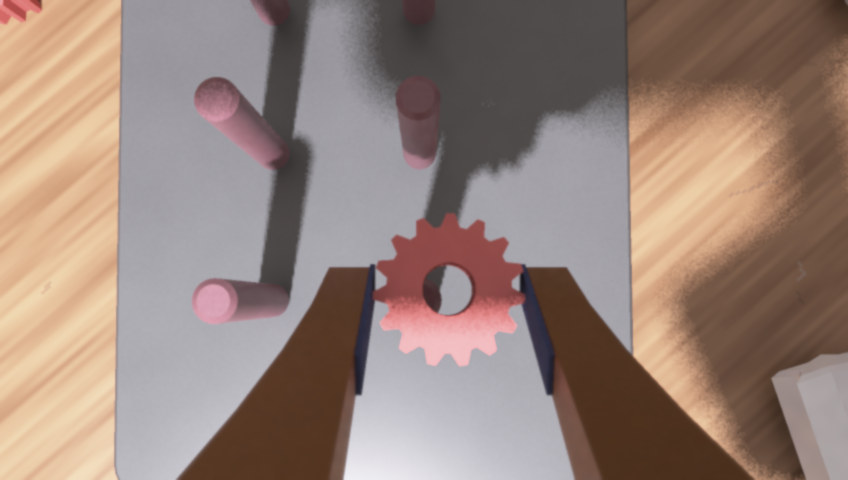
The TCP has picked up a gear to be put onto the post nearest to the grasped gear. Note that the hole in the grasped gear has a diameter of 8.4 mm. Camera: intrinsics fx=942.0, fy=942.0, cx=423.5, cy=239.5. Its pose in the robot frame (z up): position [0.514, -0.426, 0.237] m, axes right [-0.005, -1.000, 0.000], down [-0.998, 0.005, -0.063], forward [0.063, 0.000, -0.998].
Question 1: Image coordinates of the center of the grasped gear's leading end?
[447, 290]
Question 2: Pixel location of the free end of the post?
[418, 300]
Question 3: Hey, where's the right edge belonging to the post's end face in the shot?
[435, 300]
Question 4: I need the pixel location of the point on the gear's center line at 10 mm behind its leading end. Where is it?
[448, 289]
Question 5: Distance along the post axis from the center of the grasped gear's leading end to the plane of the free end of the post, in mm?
Unclear from nearly end-on: about 0 to 13 mm. A look from the side would settle it.
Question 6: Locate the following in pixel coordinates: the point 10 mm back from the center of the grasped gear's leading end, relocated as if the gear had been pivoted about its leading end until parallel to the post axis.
[448, 289]
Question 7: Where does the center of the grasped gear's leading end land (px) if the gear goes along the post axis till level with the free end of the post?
[446, 290]
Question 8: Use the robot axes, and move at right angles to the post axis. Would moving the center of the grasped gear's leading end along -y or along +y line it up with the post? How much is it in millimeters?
+y, 5 mm
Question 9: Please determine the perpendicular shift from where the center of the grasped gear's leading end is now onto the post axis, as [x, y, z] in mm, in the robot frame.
[-1.6, 4.8, 0.0]
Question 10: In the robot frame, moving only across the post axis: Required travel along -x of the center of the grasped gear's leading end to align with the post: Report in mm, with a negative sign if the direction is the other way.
2
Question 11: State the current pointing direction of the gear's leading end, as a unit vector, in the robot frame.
[0.00, 0.00, -1.00]
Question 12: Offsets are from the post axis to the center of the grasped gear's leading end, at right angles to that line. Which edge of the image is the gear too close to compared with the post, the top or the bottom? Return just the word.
top
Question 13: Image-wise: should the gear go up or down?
Down
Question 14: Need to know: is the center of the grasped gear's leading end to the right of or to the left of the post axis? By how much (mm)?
Right, 5 mm
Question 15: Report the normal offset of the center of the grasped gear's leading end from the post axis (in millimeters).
5 mm
